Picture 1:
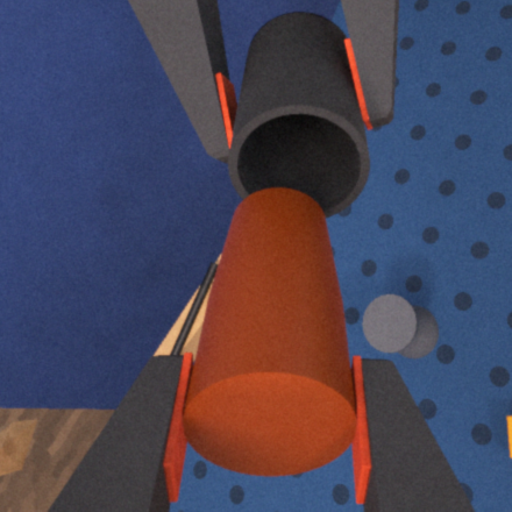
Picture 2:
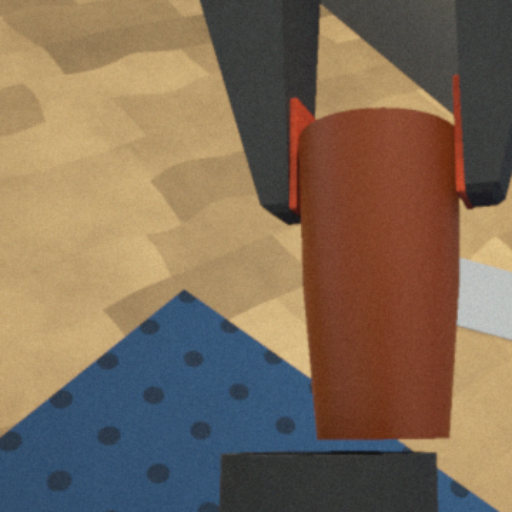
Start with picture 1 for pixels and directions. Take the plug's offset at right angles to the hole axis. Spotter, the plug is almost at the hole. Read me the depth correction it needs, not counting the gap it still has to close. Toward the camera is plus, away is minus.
+13 mm

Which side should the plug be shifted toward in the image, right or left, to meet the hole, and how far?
Right, 4 mm

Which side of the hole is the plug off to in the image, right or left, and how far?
Left, 4 mm
